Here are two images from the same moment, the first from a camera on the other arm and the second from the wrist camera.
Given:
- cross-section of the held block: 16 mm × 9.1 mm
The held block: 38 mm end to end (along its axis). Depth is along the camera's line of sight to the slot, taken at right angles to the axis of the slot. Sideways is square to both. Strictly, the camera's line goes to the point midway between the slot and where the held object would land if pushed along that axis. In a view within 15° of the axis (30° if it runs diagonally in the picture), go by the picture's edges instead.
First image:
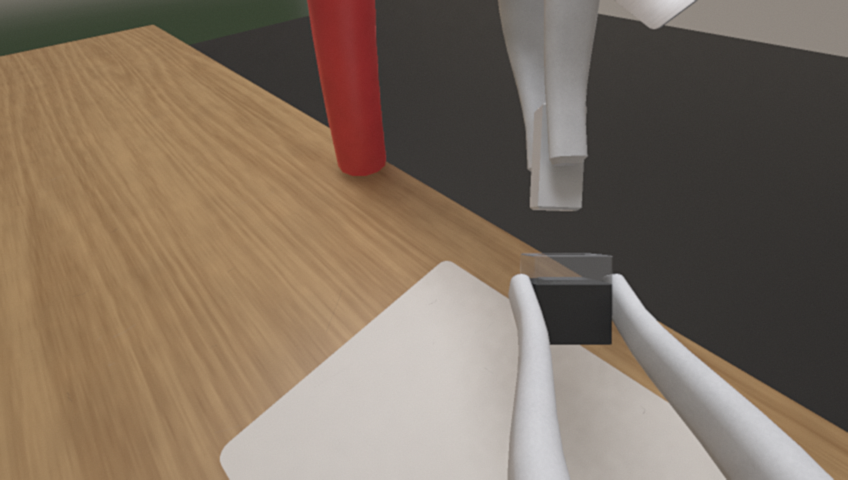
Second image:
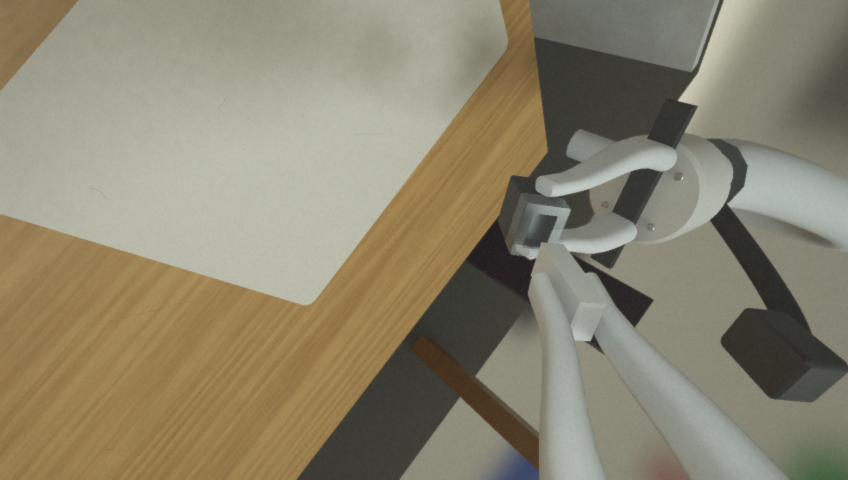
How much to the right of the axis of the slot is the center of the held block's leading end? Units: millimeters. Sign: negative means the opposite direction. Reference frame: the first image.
-3.1
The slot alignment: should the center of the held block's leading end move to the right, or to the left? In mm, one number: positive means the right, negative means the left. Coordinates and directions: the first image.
3.1
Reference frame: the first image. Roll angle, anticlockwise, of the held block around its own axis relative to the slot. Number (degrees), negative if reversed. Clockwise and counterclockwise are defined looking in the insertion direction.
2
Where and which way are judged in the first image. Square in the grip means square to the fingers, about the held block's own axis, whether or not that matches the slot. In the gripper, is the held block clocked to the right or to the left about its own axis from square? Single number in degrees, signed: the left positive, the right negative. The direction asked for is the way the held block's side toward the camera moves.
6
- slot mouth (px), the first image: [563, 254]
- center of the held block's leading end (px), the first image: [554, 210]
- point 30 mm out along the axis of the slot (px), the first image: [563, 173]
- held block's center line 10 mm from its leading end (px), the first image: [555, 183]
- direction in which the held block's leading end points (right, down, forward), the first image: [-0.04, 1.00, 0.04]
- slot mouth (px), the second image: [539, 232]
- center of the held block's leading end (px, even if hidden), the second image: [545, 258]
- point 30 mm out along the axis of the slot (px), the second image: [562, 273]
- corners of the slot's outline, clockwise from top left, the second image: [533, 213], [558, 216], [544, 250], [521, 247]
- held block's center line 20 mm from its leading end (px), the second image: [564, 289]
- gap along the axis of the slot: 16.6 mm
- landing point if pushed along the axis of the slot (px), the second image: [534, 237]
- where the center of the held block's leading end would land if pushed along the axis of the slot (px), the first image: [554, 254]
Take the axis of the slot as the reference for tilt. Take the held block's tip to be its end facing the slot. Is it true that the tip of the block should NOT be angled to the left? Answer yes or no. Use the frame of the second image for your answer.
yes
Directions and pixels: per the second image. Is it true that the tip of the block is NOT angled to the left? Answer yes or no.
no
